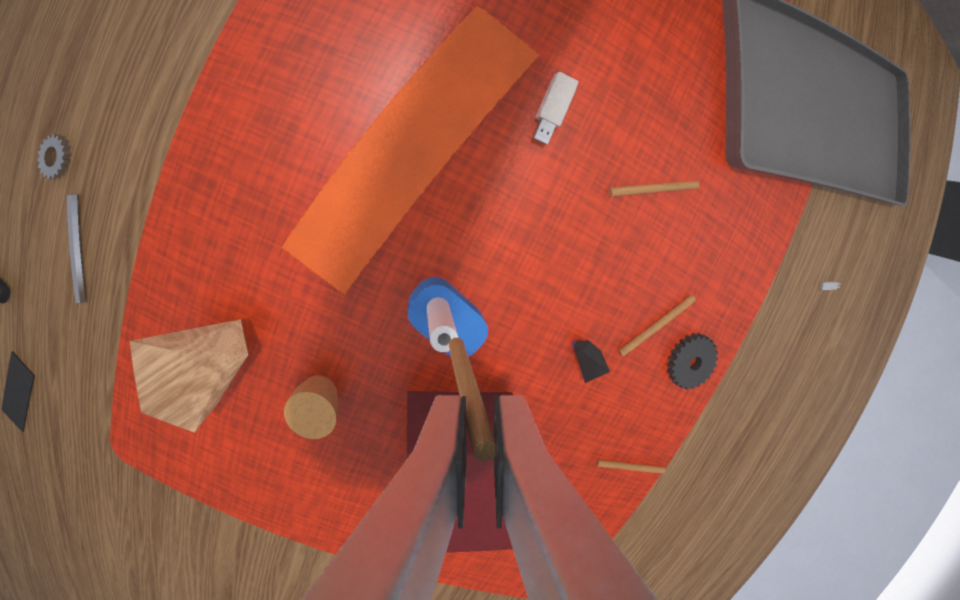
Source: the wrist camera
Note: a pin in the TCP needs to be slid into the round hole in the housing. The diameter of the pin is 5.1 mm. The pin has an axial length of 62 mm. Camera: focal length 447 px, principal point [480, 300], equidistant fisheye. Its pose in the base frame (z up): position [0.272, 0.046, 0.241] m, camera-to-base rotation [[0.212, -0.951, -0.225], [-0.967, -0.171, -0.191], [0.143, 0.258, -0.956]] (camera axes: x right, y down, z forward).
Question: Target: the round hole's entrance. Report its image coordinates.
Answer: [444, 339]
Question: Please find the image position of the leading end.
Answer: [456, 344]
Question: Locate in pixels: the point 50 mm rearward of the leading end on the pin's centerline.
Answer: [477, 422]
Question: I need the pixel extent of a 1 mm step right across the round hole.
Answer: 2.4
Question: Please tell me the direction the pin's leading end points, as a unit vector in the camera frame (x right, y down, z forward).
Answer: [-0.14, -0.26, 0.96]
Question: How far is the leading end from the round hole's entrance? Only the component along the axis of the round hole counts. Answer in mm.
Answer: 37.9 mm
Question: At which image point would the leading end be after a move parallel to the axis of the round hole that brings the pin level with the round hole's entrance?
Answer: [447, 311]
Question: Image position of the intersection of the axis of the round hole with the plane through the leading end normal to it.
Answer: [451, 377]
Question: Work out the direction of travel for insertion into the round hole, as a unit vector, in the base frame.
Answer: [0.00, 0.00, -1.00]
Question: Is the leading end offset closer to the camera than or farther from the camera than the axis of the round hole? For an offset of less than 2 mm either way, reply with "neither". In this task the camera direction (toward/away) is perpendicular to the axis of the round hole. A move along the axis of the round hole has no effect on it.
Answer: Closer
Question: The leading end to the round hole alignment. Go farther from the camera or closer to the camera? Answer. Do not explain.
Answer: Farther
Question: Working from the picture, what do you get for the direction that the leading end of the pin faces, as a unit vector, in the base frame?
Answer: [0.00, 0.00, -1.00]
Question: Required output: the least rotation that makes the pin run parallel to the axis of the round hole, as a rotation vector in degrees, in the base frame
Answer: [0, 0, 0]
